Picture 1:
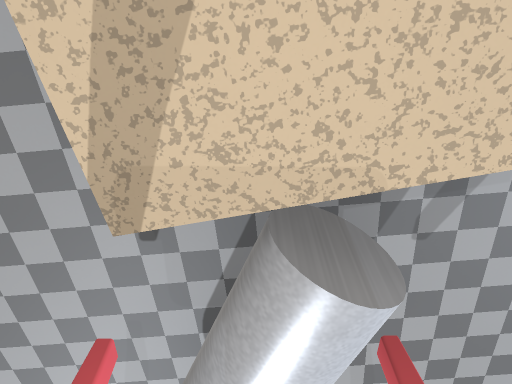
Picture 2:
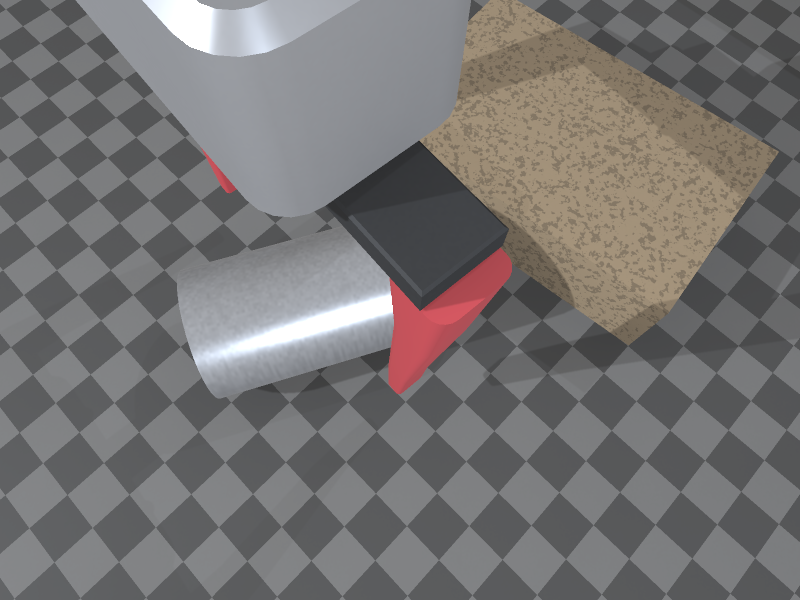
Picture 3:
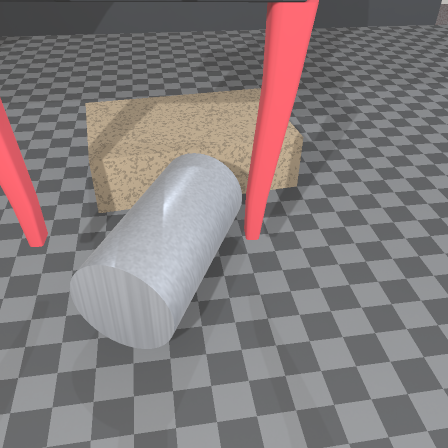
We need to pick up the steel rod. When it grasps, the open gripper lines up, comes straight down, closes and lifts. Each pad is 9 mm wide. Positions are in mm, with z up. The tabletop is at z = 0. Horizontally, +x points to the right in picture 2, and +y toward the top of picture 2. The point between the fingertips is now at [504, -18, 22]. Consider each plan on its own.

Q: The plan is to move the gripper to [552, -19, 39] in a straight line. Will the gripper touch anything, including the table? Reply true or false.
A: false

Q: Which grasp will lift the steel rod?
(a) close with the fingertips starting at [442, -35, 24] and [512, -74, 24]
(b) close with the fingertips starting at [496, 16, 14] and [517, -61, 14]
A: (b)

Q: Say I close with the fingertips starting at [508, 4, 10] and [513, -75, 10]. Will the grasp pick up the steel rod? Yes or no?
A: Yes

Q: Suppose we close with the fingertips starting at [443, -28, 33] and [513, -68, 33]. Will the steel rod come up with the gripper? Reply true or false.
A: false

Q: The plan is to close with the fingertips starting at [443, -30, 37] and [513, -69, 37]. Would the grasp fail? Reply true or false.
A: true

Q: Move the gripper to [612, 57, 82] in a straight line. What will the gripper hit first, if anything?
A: Nothing
